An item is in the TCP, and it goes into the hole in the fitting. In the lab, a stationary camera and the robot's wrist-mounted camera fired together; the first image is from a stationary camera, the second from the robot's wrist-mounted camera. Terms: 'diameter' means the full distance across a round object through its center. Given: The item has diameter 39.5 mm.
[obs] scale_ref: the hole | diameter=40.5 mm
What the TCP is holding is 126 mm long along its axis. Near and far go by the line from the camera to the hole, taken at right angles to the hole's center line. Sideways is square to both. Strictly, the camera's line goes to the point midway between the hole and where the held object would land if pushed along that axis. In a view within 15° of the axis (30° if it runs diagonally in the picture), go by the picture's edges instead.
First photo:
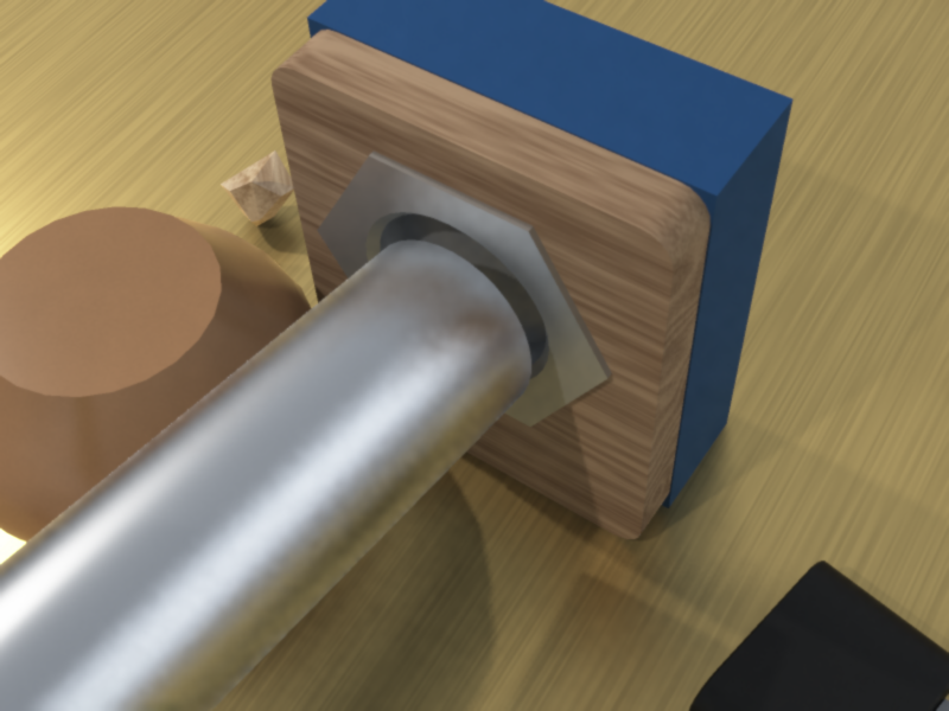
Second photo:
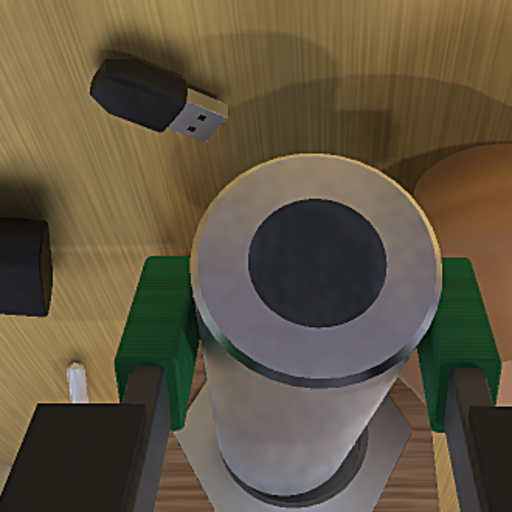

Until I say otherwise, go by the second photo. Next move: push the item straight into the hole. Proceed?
No. Tilt the item's tail end 2.2 deg to the left and 7.6 deg further from the camera, pivoting on its leading end. Shift the item 2.7 mm to the right. Then guide it straight in.
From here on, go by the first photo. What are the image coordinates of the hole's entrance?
(455, 300)
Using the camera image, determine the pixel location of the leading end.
(449, 326)
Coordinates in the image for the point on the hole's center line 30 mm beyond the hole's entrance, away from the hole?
(363, 404)
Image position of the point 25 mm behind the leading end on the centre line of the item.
(367, 400)
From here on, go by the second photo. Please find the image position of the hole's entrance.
(293, 431)
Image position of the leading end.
(284, 425)
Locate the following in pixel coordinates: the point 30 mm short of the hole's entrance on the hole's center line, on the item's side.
(295, 394)
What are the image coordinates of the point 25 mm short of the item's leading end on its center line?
(288, 406)
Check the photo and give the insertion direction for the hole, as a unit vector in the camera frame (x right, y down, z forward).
[-0.02, 0.53, 0.85]
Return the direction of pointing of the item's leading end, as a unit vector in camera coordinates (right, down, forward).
[-0.05, 0.41, 0.91]
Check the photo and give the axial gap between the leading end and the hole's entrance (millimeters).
5.9
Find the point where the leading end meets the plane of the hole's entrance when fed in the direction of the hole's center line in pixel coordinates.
(284, 431)
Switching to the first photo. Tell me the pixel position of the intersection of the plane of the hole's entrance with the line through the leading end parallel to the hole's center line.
(466, 306)
